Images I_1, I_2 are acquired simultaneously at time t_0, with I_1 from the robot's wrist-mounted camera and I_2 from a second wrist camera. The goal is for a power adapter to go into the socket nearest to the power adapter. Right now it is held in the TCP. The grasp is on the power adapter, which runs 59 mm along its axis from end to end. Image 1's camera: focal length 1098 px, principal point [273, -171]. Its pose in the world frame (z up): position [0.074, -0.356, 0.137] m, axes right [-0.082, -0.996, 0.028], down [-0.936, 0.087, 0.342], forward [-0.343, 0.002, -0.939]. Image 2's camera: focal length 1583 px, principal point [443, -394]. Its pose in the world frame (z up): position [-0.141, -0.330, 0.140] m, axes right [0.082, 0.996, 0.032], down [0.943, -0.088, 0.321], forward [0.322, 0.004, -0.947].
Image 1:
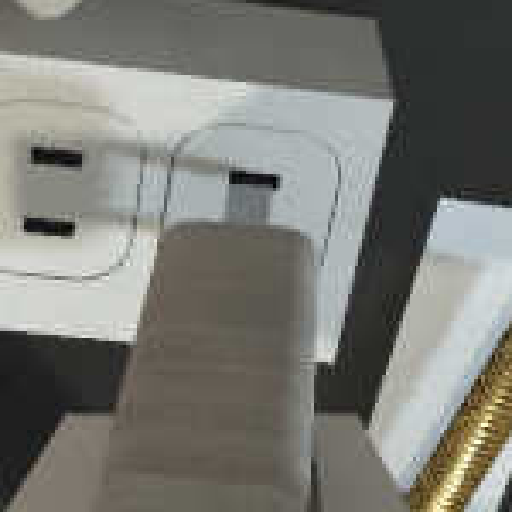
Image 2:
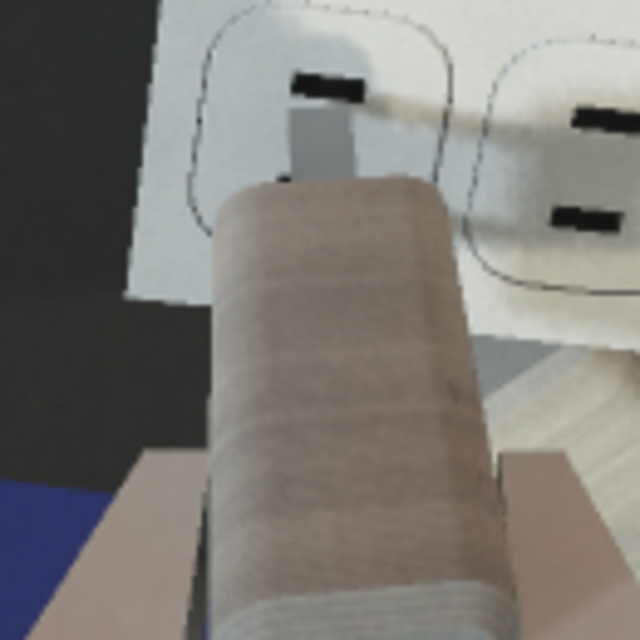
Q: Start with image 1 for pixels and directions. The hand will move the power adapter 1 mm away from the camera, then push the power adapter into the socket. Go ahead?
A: No. Swing the power adapter's tail end 5.5° right and 3.0° away from the camera, pivoting on its tip. Roll it 7.0° clockwise, as seen from its tail end. Then make that move, and push it straight in.
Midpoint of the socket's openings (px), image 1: [248, 215]
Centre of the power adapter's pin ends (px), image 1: [249, 224]
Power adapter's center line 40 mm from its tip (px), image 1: [218, 448]
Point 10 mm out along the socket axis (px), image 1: [248, 262]
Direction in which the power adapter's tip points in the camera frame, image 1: [0.07, -0.29, 0.95]
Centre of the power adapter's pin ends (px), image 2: [317, 161]
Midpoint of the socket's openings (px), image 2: [320, 139]
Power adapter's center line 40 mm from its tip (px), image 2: [345, 510]
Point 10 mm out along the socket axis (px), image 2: [316, 204]
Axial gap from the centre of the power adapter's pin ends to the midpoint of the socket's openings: 3 mm
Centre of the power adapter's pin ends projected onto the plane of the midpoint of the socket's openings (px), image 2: [318, 143]
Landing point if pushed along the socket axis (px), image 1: [249, 212]
